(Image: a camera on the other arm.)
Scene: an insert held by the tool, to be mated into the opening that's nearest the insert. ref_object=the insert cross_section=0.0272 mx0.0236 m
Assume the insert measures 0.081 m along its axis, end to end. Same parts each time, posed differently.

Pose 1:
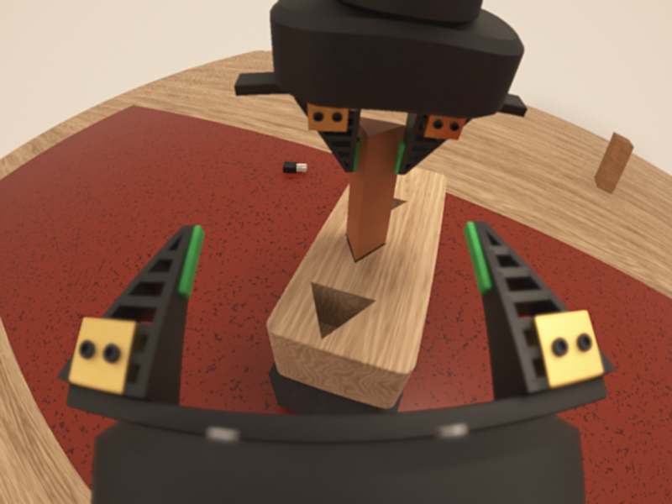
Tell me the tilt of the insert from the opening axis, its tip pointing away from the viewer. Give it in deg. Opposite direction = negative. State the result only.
0
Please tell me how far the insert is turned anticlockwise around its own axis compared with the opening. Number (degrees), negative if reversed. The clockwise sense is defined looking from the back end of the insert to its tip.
0

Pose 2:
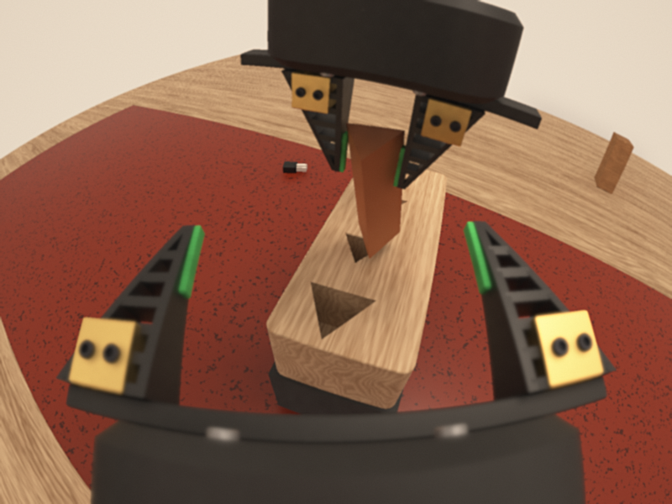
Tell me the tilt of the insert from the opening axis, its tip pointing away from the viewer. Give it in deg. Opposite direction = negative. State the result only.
17
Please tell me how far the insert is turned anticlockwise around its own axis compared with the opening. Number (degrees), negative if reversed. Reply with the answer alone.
0

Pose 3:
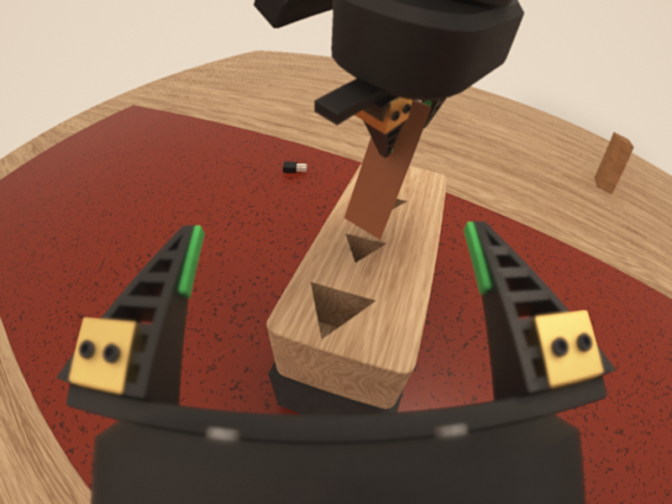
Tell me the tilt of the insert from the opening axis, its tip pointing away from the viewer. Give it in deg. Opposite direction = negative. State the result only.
-12
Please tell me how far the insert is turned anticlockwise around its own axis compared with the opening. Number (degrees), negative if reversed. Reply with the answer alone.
40

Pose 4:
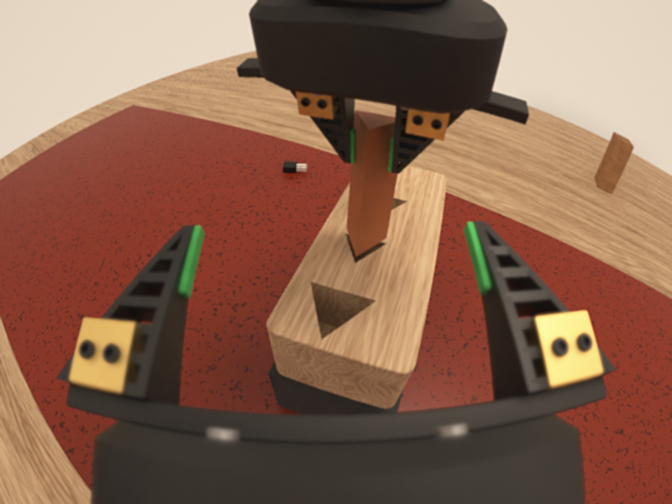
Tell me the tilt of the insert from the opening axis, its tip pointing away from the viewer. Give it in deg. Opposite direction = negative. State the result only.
0
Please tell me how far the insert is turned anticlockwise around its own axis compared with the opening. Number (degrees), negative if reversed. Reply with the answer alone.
0

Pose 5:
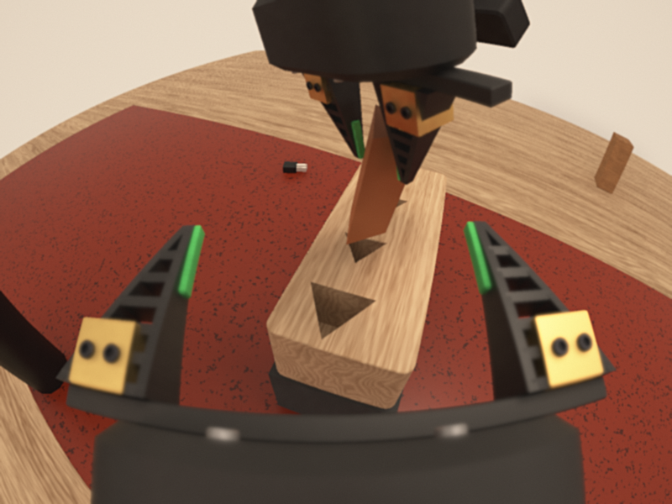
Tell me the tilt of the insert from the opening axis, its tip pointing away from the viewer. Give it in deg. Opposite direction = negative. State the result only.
14
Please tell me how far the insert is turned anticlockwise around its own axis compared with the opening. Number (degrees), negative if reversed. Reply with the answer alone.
-17

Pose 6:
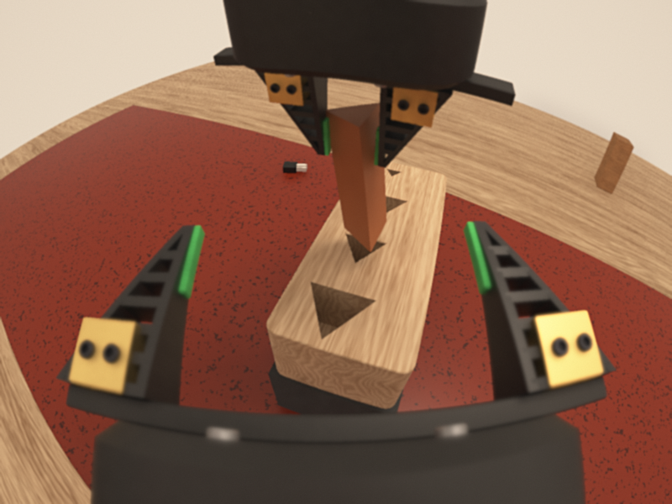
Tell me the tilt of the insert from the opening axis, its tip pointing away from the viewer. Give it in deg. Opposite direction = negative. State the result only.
7
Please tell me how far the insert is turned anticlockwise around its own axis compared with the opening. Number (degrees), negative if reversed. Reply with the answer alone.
23

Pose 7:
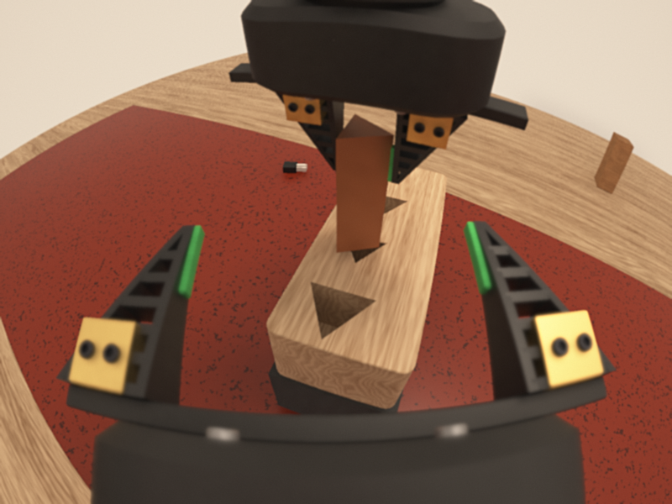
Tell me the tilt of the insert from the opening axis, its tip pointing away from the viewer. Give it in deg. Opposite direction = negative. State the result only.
7
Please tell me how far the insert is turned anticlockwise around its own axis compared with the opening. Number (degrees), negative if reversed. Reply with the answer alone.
-31

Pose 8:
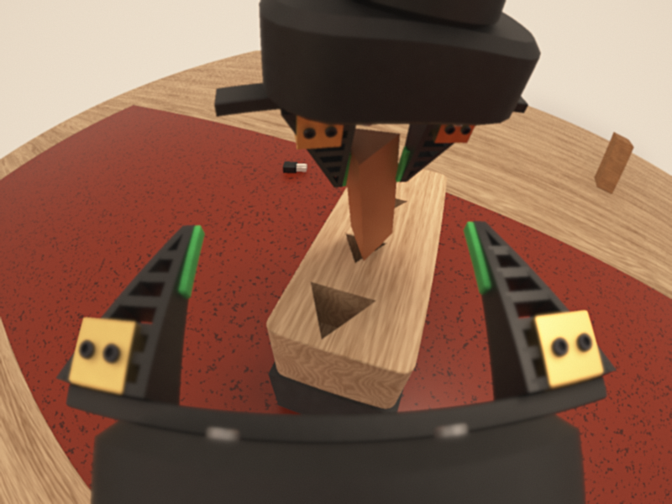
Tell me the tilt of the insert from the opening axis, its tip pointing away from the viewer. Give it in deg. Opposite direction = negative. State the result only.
17
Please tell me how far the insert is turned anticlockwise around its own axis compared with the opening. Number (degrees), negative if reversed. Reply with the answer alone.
4
